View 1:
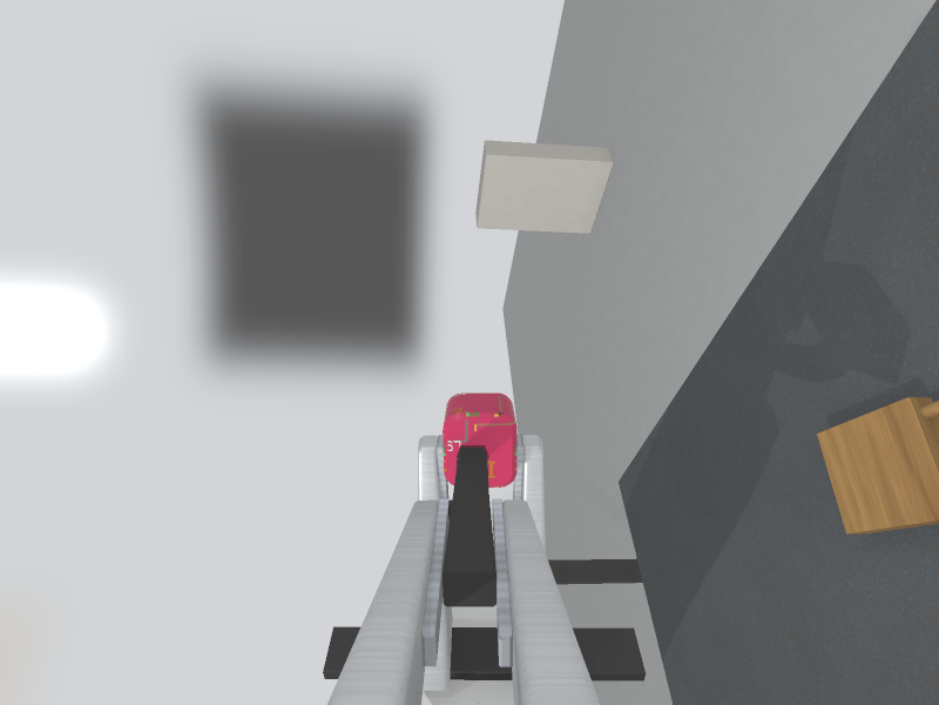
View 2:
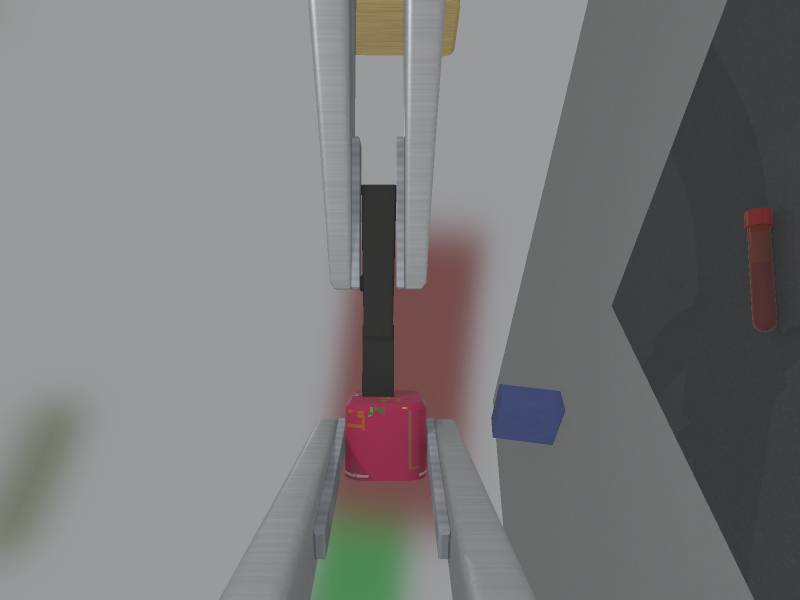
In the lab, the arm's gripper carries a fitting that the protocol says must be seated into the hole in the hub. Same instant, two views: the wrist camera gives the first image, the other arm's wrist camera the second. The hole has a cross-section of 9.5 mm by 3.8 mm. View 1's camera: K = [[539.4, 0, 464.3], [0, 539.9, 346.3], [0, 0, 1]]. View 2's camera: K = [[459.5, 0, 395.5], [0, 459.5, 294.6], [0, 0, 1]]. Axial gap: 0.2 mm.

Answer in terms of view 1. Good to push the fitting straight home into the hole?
Yes. It's lined up and straight, so push it straight in.
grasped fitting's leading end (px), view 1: (472, 451)
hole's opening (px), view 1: (472, 451)
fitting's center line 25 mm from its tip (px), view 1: (471, 497)
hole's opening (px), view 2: (378, 395)
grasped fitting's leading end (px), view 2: (378, 395)
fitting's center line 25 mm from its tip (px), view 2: (378, 304)
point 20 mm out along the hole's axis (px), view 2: (378, 322)
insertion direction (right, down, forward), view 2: [0.00, 1.00, -0.04]
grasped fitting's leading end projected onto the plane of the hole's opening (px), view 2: (378, 395)
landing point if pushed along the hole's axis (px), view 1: (472, 451)
